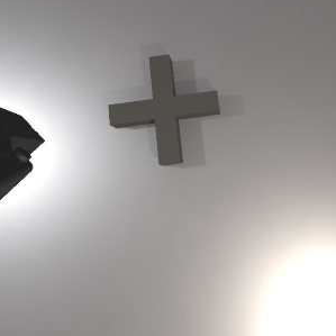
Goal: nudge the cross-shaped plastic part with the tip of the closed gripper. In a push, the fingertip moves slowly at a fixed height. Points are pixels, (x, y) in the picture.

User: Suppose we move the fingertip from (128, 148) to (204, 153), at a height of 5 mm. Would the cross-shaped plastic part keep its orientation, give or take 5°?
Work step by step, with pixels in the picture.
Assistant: In the picture, it goes mostly right.
The center of mass is at (165, 109).
The push's line passes below the center of mass.
Pushing right, below the center of mass, turns it counterclockwise.
Answer: No
